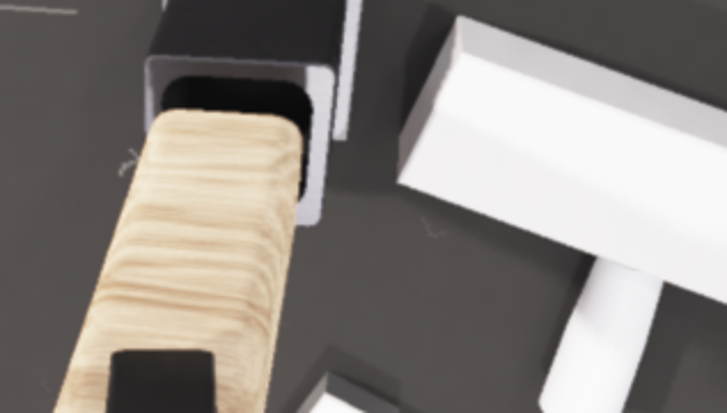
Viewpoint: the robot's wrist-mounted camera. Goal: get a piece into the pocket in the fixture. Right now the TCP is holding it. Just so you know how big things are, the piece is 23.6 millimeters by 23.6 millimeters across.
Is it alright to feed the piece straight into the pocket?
Yes. It's lined up and straight, so guide it straight in.
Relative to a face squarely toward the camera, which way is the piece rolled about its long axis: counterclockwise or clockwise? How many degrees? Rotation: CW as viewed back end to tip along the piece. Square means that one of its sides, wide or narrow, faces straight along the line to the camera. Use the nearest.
10° counterclockwise
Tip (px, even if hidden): (224, 176)
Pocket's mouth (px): (234, 145)
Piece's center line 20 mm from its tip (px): (205, 251)
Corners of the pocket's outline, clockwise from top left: (160, 73), (316, 82), (304, 212), (161, 201)
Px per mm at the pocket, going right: 6.1
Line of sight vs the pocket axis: 32°
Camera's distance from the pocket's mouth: 20.4 cm
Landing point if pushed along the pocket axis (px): (231, 145)
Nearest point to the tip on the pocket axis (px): (227, 176)
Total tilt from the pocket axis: 0°
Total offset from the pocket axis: 0.5 mm
